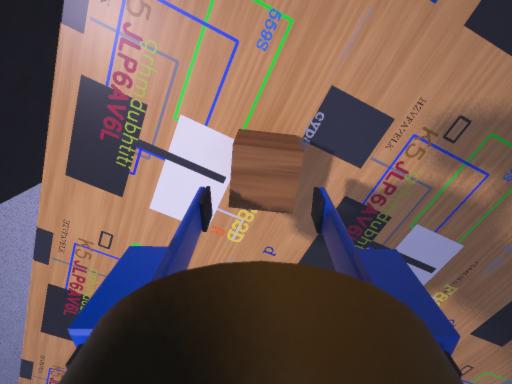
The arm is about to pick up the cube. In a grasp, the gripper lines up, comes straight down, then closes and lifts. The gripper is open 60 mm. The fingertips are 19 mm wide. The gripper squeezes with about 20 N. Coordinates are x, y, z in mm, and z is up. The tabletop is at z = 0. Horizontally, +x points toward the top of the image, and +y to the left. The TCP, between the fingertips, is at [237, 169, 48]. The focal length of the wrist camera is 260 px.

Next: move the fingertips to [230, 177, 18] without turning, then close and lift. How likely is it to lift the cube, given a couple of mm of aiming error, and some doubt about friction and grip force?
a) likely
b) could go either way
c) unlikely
b

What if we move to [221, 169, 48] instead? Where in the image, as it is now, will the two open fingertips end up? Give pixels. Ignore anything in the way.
[213, 222] and [309, 223]

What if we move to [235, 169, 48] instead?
[211, 202] and [311, 203]

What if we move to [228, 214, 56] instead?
[133, 218] and [234, 219]

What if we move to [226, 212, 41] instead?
[148, 210] and [241, 210]

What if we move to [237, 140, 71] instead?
[258, 222] and [375, 223]

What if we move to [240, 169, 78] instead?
[200, 222] and [323, 223]
